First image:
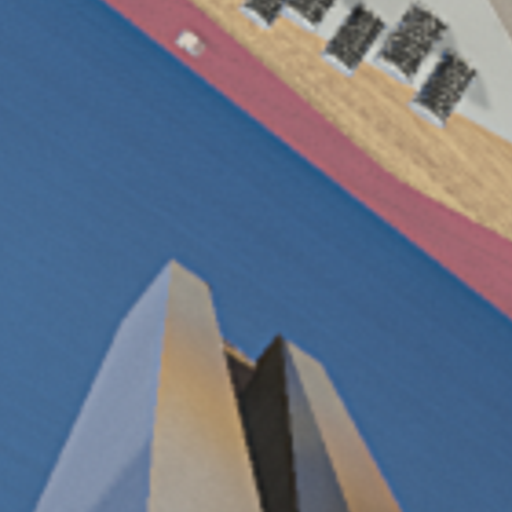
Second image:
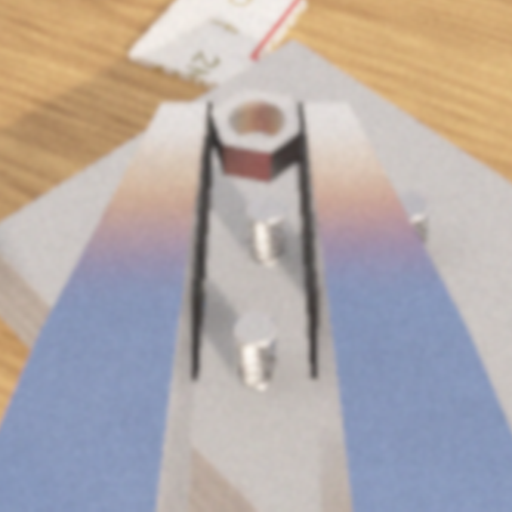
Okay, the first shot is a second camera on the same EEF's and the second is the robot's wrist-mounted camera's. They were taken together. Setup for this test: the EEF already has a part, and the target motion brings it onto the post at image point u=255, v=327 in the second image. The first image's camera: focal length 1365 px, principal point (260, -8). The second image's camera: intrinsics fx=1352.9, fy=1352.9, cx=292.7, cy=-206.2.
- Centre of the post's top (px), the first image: (391, 72)
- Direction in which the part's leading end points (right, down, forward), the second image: [-0.02, 0.88, 0.47]
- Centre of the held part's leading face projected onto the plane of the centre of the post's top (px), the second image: (255, 371)
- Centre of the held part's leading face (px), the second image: (256, 152)
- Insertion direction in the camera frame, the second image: [-0.02, 0.87, 0.49]

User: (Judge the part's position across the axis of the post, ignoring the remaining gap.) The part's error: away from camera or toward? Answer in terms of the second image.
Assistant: Toward the camera.

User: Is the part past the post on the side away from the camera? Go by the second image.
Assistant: No
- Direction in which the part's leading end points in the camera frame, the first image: [0.58, -0.80, 0.15]

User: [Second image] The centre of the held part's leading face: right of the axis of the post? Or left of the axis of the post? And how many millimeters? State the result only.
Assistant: Left, 0.1 mm
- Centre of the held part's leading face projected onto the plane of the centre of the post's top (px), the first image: (408, 73)
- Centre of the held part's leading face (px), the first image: (225, 342)
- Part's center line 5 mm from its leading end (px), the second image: (257, 120)
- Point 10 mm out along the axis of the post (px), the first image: (346, 137)
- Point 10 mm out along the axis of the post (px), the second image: (256, 276)
